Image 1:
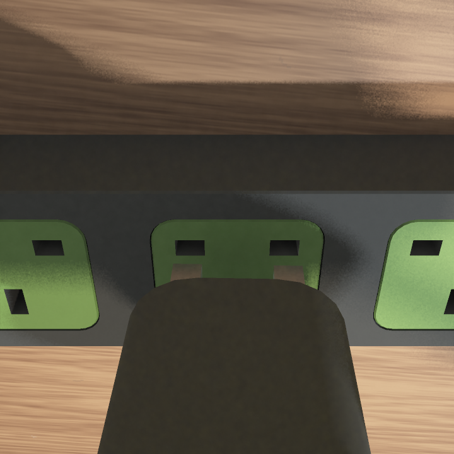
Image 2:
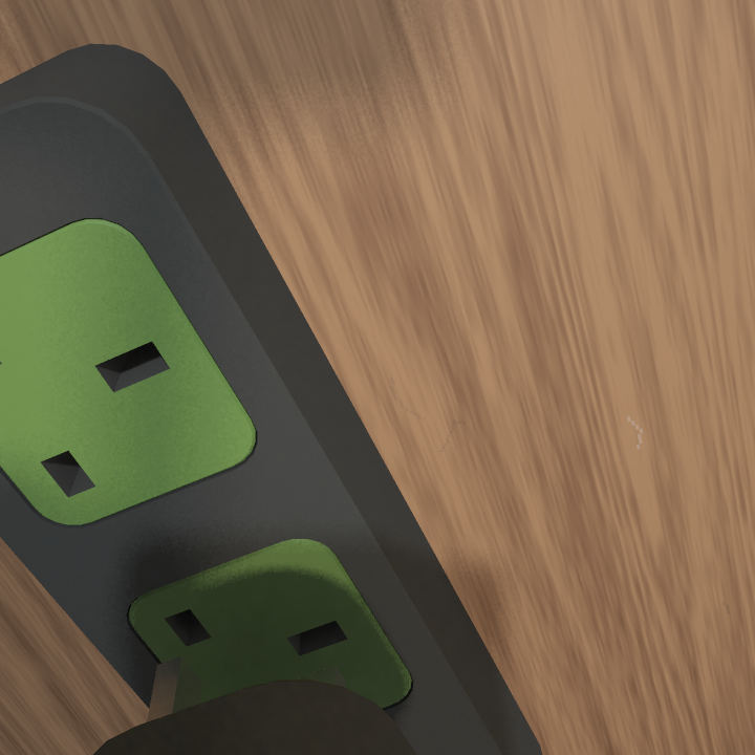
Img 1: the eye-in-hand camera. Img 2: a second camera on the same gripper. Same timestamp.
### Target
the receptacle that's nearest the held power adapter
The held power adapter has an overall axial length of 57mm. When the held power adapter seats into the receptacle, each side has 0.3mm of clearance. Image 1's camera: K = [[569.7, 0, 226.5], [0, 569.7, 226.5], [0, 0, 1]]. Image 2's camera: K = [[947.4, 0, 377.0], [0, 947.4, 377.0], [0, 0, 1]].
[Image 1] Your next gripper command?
It's lined up and straight, so push it straight in.
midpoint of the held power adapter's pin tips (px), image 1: (237, 302)
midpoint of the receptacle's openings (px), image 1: (236, 279)
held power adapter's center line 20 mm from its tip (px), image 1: (235, 369)
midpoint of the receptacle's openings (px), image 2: (274, 653)
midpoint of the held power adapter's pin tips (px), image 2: (272, 694)
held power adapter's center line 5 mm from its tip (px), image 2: (270, 722)
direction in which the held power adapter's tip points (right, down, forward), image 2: [-0.05, -0.54, 0.84]
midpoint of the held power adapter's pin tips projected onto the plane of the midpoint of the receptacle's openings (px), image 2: (274, 653)
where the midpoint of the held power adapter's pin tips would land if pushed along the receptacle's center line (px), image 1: (236, 279)

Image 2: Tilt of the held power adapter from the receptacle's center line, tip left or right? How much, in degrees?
0.7 deg left
